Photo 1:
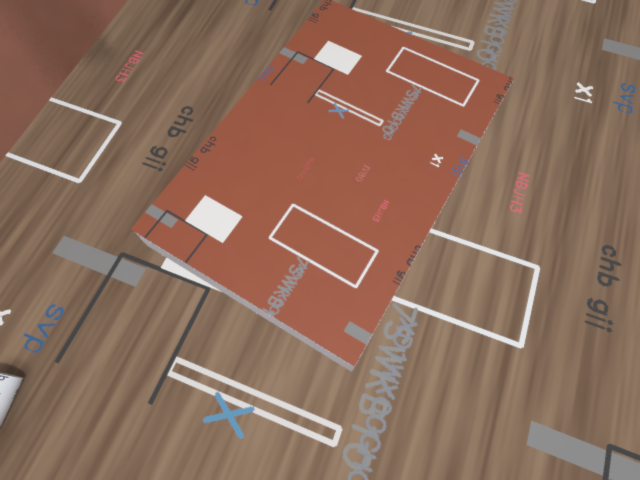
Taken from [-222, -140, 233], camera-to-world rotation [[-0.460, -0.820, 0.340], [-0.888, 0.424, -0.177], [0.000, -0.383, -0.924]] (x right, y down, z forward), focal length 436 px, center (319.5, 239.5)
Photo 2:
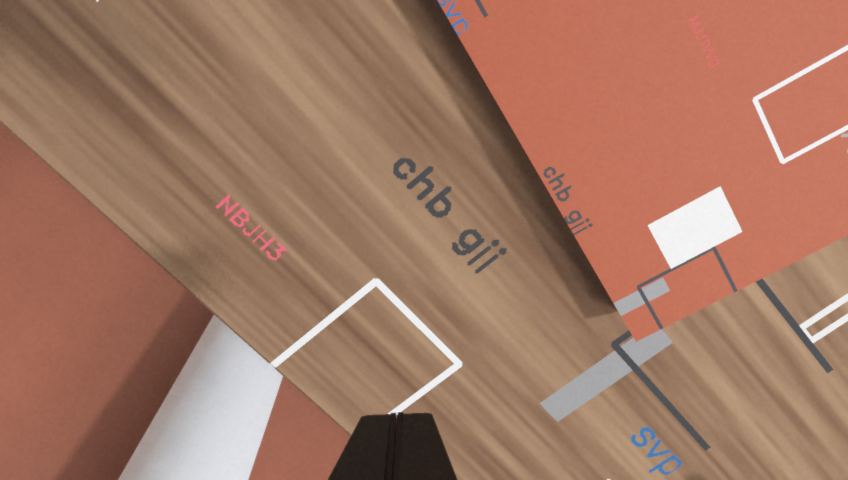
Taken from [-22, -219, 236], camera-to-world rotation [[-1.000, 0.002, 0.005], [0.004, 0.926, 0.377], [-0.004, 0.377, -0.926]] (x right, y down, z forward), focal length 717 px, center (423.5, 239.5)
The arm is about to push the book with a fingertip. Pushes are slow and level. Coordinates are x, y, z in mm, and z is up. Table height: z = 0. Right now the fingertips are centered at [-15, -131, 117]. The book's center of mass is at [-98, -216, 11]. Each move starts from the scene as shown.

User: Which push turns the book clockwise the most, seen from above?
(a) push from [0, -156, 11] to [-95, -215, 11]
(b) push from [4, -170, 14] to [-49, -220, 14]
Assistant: (b)
